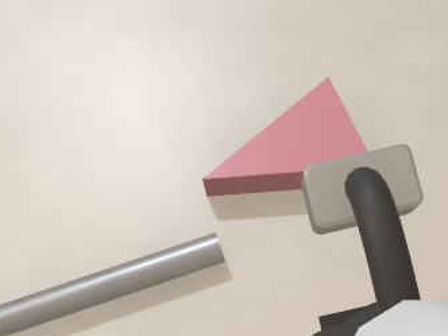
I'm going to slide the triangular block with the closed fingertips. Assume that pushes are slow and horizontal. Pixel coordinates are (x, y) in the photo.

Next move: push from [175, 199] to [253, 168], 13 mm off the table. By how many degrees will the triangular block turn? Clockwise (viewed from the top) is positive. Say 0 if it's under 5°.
0
